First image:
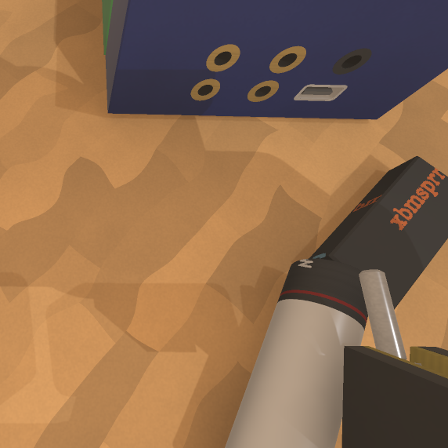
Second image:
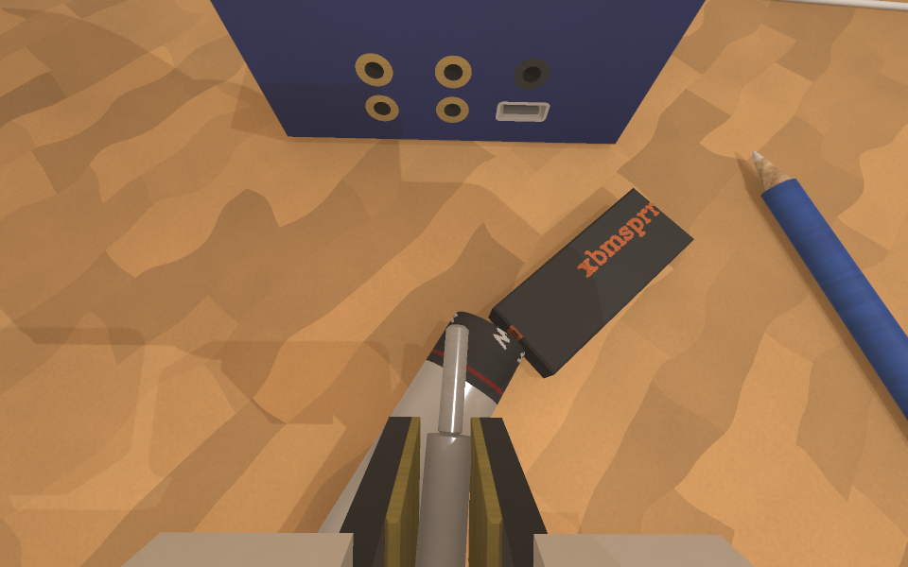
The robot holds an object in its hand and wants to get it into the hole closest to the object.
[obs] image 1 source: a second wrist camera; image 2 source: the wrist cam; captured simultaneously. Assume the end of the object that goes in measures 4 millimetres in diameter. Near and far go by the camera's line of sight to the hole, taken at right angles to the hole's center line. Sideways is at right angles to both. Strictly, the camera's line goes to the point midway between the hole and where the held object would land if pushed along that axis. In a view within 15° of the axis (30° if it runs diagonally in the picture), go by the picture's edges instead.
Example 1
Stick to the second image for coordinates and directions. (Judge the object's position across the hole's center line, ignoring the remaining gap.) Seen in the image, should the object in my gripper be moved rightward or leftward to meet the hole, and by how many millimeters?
Leftward, 1.4 mm

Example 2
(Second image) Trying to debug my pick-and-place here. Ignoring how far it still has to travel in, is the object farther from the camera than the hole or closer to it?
Closer

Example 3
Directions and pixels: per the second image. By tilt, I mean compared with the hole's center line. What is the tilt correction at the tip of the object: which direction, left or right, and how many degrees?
Left, 4°
